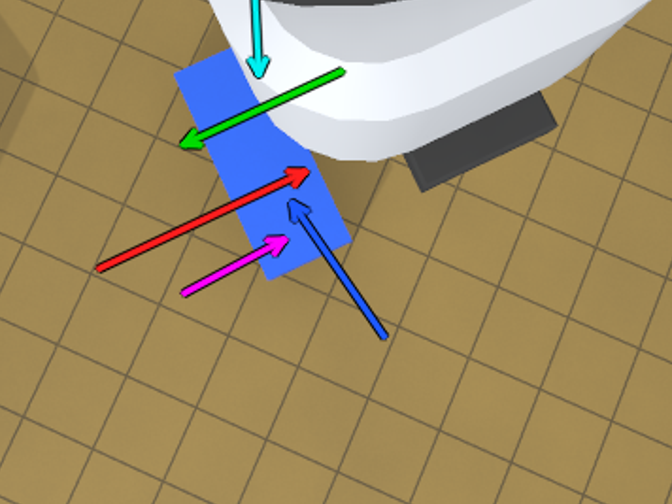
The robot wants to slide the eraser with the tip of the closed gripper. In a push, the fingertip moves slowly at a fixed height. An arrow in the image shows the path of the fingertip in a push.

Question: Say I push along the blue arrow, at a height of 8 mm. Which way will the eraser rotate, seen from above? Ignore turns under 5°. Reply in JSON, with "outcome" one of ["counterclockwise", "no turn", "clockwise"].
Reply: {"outcome": "no turn"}
